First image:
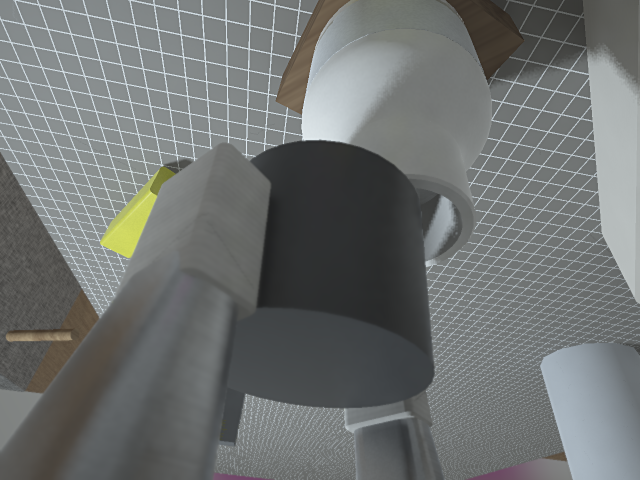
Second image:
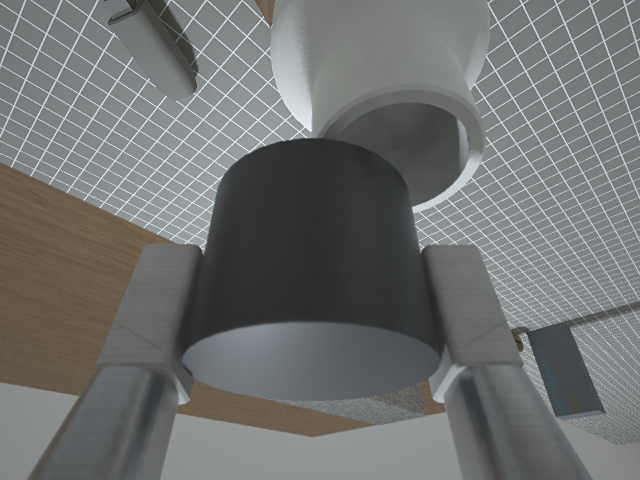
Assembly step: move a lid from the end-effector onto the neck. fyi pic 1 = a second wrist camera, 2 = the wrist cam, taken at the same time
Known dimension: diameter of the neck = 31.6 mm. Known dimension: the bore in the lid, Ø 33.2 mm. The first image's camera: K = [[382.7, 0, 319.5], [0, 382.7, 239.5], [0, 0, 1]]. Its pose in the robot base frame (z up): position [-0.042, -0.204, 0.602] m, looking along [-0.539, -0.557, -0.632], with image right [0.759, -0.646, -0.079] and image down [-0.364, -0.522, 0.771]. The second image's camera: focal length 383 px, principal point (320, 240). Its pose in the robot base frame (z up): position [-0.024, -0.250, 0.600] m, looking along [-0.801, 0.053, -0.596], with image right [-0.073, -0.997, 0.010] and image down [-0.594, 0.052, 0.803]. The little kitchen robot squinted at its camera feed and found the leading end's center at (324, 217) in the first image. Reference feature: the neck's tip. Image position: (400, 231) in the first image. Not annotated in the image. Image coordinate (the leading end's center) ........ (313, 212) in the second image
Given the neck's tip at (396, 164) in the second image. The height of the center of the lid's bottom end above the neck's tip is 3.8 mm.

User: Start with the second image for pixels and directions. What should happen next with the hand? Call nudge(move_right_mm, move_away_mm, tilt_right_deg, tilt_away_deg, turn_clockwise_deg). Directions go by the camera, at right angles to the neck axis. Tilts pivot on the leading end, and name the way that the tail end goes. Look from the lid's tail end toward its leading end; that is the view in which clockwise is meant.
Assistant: nudge(16.6, -6.9, 1, -1, 0)
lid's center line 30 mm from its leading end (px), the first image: (304, 363)
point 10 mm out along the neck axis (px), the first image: (402, 268)
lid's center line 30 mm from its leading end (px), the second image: (311, 364)
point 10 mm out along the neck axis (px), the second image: (404, 204)
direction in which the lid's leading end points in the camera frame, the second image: [0.00, -0.82, 0.58]
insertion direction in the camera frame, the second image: [-0.01, -0.80, 0.60]
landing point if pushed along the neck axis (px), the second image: (313, 198)
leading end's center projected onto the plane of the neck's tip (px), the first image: (325, 203)

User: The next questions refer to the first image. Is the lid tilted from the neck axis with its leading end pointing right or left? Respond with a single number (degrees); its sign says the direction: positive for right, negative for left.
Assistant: +1.5
